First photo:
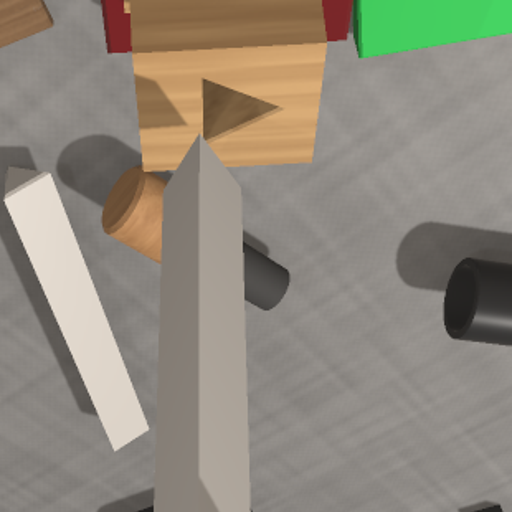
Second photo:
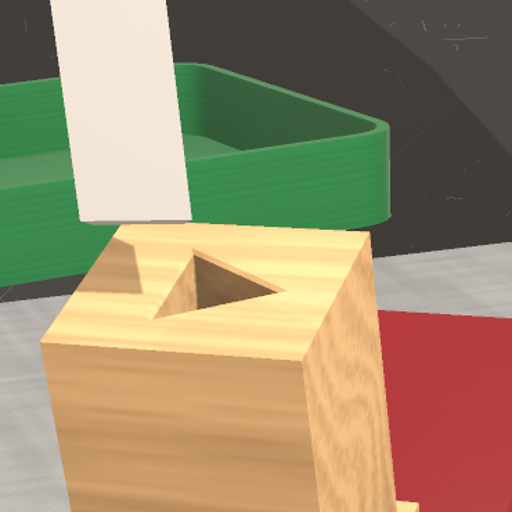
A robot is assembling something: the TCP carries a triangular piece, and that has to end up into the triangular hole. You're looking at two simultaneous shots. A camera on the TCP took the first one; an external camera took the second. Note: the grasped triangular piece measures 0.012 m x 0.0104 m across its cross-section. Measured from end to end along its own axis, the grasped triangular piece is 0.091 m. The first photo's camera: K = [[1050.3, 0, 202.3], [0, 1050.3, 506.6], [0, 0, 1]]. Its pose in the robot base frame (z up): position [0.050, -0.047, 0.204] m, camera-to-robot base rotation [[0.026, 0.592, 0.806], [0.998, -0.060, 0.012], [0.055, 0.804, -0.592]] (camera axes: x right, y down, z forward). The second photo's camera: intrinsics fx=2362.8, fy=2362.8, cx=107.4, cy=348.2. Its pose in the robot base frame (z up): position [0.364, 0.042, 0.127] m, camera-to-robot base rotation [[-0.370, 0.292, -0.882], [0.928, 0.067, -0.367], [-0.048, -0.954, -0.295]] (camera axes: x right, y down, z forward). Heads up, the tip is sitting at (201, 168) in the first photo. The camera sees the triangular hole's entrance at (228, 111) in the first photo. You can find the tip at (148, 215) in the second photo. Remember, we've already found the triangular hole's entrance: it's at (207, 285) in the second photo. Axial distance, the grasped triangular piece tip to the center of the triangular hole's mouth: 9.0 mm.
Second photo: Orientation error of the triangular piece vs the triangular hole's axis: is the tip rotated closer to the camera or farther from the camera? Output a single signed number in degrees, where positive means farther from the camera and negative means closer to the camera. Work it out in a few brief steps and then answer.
Tip at (148, 215)
10 mm back along its center line: (136, 120)
If it were straight, that would be at (134, 127)
The difference has a component of 8.8 px farther from the camera
At about 4.39 px/mm, that's 8.8 / 4.39 = 2.0 mm
Its rear end leans asin(2.0 / 10) = 12° that way, so its tip points closer to the camera
Answer: -12
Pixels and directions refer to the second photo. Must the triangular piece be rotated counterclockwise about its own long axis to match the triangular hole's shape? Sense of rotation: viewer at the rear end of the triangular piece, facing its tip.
yes
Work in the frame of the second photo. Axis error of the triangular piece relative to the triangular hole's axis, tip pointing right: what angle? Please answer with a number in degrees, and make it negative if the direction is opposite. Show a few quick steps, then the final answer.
Tip at (148, 215)
10 mm back along its center line: (136, 120)
If it were straight, that would be at (134, 127)
The difference has a component of 2.4 px right
At about 10.04 px/mm, that's 2.4 / 10.04 = 0.2 mm
Its rear end leans asin(0.2 / 10) = 1° that way, so its tip points left
Answer: -1
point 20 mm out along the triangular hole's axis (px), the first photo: (238, 220)
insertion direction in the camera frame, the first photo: [-0.06, -0.93, 0.36]
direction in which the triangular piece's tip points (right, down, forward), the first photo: [0.00, -0.84, 0.54]
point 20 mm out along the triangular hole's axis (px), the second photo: (183, 112)
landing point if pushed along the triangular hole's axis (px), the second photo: (159, 291)
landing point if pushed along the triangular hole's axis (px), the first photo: (197, 121)
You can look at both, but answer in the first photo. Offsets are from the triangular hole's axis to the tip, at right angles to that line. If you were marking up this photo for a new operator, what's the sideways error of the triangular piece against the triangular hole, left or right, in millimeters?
Left, 4.8 mm
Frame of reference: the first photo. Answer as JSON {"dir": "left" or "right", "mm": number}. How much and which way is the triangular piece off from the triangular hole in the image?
{"dir": "left", "mm": 4.8}
